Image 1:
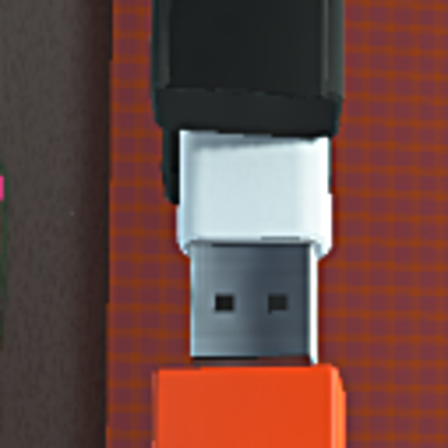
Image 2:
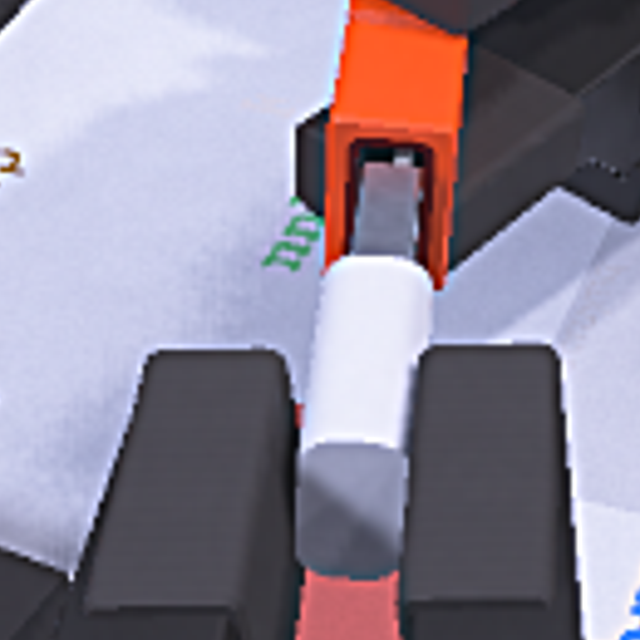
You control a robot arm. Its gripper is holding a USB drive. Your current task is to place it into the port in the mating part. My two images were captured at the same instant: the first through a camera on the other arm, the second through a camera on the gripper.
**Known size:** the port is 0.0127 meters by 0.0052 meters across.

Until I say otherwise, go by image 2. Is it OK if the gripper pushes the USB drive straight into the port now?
Yes. It's lined up and straight, so push it straight in.

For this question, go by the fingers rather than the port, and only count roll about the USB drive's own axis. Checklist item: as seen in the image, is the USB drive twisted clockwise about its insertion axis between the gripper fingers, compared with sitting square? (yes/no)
Yes

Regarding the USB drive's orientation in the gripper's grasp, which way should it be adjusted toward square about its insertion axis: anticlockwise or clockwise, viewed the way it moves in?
Anticlockwise
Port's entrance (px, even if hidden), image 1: (252, 380)
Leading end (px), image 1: (253, 364)
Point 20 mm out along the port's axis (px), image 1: (253, 192)
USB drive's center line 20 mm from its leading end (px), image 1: (255, 177)
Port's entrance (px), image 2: (388, 209)
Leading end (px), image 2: (389, 220)
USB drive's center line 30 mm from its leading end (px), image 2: (354, 508)
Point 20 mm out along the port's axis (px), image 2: (365, 387)
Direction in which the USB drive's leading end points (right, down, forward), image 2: [-0.04, -0.67, 0.74]
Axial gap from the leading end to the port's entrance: 1.5 mm
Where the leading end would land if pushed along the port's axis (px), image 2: (390, 208)
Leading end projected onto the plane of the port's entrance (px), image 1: (253, 379)

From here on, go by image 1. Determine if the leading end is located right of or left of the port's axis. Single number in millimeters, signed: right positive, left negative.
0.1
